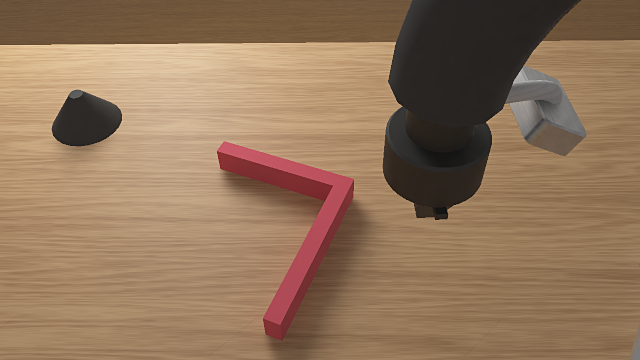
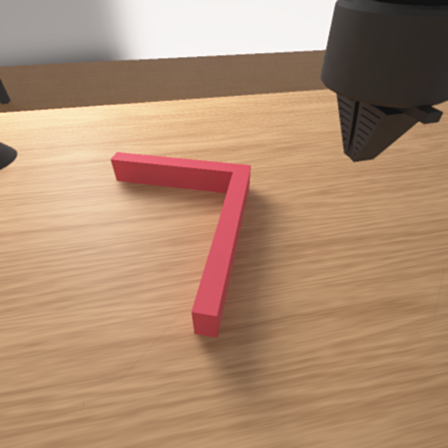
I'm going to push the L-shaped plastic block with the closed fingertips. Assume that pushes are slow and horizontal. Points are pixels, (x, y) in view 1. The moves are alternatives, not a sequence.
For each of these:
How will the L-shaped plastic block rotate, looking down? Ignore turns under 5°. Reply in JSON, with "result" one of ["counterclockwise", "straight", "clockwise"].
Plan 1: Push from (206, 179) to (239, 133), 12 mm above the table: {"result": "clockwise"}
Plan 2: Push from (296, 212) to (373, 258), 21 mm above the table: {"result": "straight"}
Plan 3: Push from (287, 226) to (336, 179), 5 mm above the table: {"result": "straight"}
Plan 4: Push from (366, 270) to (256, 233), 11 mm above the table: {"result": "clockwise"}
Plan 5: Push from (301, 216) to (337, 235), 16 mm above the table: {"result": "straight"}
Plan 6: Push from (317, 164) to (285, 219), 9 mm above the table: {"result": "counterclockwise"}
